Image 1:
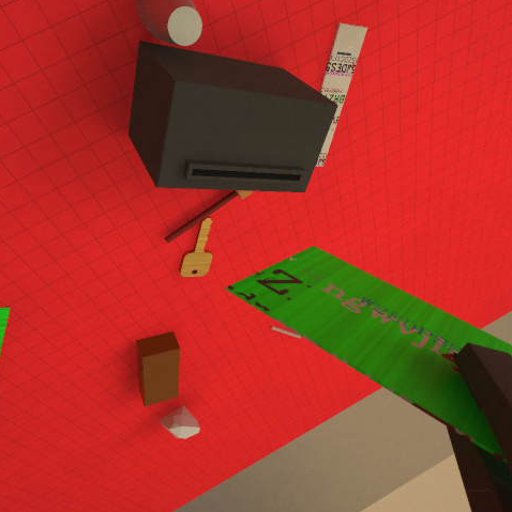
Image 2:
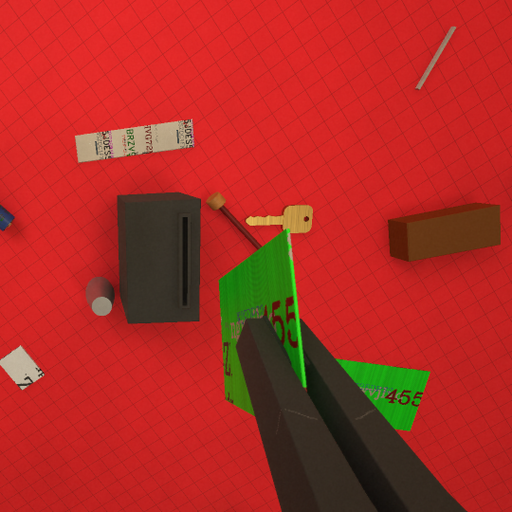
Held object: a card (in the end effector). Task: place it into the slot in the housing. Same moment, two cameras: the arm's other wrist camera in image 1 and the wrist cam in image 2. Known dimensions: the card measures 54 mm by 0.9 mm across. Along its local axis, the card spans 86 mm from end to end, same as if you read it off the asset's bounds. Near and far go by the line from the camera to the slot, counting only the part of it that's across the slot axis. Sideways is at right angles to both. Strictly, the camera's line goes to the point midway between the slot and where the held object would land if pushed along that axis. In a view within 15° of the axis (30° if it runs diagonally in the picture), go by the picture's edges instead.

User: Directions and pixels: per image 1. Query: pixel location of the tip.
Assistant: (275, 264)
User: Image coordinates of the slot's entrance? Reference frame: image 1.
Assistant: (249, 175)
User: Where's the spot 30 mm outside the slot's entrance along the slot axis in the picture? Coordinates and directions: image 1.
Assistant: (279, 209)
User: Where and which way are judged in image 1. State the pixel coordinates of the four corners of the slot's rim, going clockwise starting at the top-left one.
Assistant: (192, 168), (301, 174), (299, 180), (191, 175)
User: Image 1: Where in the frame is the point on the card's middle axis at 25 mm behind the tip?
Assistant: (339, 299)
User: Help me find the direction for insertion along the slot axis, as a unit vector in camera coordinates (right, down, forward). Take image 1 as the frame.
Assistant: [-0.40, -0.61, 0.68]
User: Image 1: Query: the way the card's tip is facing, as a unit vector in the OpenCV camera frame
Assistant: [-0.78, -0.44, 0.45]
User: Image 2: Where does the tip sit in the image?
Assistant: (222, 337)
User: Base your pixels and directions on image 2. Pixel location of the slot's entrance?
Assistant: (185, 262)
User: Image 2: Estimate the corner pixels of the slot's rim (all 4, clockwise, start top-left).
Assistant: (182, 217), (187, 216), (187, 305), (182, 305)
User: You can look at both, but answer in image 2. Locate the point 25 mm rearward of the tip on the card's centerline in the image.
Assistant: (236, 336)
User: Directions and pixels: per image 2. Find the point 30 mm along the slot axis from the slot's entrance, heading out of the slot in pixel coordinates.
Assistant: (199, 276)
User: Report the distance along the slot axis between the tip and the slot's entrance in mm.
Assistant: 63.5 mm
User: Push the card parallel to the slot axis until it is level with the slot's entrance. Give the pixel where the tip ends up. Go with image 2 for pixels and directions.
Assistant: (186, 292)
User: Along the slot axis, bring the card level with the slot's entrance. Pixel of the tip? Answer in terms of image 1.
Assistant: (209, 175)
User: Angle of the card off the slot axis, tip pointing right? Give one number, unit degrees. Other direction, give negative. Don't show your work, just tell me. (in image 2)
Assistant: 7
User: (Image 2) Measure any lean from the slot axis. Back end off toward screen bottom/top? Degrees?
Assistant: Toward screen top, 26°
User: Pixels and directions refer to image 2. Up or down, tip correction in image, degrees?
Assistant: Up 26°
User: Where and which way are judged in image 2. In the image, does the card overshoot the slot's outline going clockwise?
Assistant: Yes.
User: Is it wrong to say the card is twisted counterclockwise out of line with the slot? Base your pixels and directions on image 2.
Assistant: Yes
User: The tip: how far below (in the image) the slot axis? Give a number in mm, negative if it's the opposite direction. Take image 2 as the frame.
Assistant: 19.6
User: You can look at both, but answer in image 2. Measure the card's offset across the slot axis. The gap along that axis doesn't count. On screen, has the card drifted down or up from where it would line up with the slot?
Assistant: Down
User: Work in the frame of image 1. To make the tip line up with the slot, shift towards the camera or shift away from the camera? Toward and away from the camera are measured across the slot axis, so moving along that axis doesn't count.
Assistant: away
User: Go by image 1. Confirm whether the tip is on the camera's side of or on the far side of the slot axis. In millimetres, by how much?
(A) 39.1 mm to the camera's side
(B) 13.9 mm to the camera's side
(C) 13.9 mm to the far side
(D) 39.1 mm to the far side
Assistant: B
